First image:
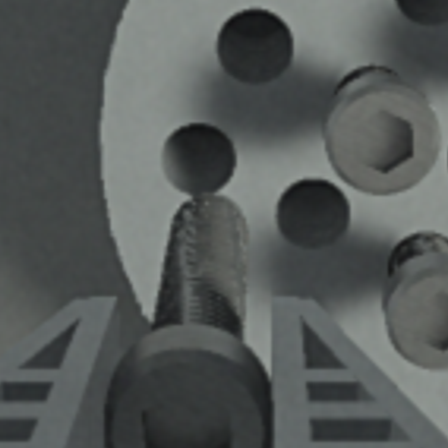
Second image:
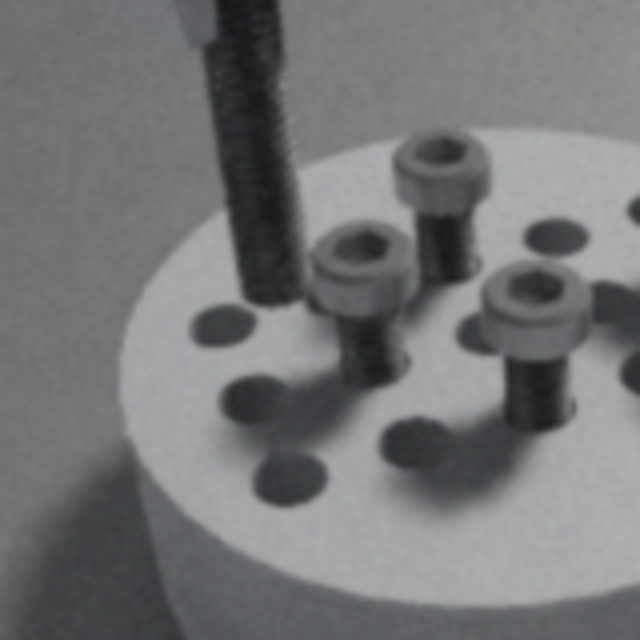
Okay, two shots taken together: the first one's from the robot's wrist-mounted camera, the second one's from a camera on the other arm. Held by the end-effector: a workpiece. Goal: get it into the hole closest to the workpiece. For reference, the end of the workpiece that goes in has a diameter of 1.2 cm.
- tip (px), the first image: [209, 228]
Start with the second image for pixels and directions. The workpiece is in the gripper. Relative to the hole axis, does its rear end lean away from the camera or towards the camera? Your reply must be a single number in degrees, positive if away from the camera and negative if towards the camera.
0
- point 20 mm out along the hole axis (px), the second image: [275, 390]
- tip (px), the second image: [276, 288]
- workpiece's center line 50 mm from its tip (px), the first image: [195, 359]
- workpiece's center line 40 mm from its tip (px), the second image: [245, 65]
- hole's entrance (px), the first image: [198, 159]
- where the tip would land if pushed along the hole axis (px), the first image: [217, 159]
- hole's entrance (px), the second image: [289, 479]
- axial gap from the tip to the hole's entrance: 39 mm
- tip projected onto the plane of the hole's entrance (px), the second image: [303, 469]
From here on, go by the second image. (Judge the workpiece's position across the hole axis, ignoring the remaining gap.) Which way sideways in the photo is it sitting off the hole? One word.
right
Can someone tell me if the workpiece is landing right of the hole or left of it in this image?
It's landing right of it.
